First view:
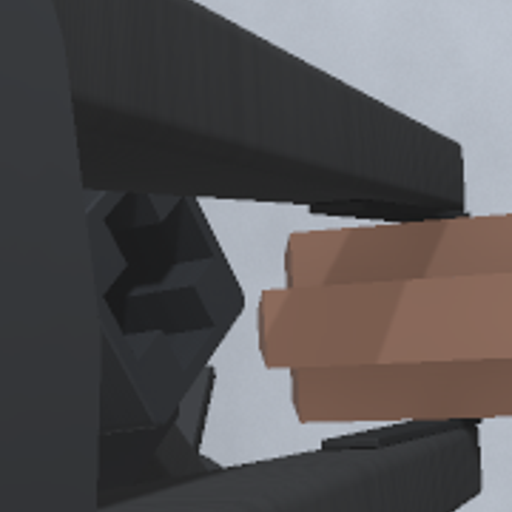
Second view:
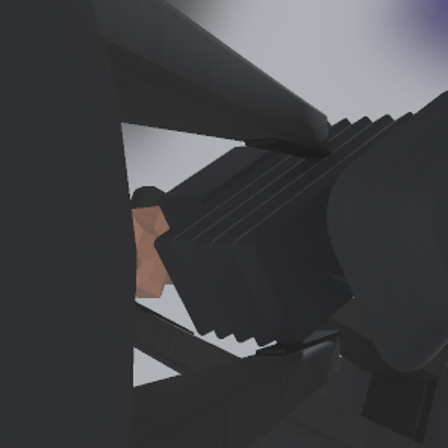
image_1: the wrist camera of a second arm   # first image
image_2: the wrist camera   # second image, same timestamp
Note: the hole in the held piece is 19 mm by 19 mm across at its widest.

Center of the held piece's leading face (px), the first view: (161, 275)
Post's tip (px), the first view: (297, 327)
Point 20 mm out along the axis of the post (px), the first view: (132, 337)
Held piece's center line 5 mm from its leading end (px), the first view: (122, 282)
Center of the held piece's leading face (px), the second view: (222, 220)
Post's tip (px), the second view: (166, 251)
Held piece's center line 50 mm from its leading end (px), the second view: (403, 225)
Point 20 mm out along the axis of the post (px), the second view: (225, 248)
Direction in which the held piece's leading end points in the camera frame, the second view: [-0.66, -0.01, 0.75]
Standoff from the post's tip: 16.0 mm
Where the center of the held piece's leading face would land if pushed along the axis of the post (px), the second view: (175, 224)
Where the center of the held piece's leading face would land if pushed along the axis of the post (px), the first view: (294, 265)
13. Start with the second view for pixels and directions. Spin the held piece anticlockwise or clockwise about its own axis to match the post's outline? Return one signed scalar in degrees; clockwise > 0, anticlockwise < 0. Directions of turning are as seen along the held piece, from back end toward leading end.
-34
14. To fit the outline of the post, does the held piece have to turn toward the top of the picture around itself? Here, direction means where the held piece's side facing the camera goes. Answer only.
No
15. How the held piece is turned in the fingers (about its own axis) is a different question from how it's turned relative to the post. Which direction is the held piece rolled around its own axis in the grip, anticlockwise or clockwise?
Anticlockwise
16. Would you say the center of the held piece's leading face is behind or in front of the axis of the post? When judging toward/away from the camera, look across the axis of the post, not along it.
Behind
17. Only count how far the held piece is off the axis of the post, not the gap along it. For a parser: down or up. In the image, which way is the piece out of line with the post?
up
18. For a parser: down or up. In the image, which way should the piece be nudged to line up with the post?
down
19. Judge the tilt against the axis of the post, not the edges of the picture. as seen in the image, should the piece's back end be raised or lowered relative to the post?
it should be raised.
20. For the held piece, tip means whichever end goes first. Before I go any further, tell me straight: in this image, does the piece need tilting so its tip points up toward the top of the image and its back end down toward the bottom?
No
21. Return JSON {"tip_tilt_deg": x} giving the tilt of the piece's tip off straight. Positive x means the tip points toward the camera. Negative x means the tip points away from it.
{"tip_tilt_deg": -2}
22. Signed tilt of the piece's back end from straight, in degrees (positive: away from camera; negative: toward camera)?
-2°
